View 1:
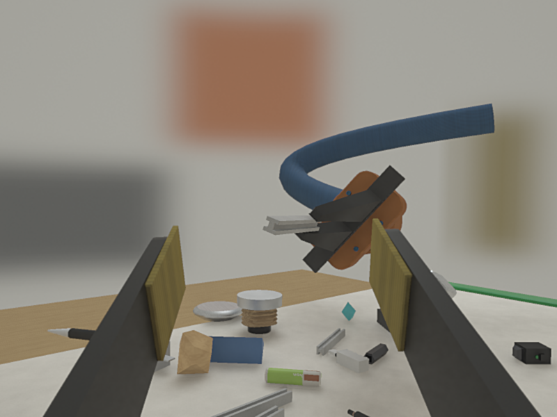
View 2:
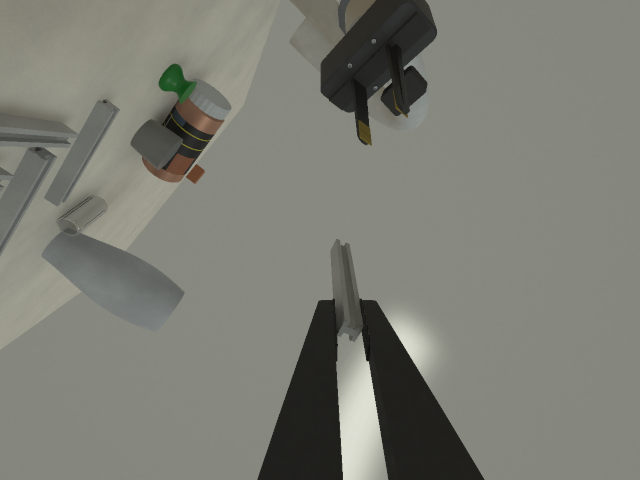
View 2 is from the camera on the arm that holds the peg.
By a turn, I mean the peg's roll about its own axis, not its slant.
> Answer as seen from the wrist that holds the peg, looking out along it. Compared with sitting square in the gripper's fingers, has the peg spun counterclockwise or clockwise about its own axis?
clockwise
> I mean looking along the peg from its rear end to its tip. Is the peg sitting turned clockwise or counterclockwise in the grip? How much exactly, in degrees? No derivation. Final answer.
clockwise, 24 deg
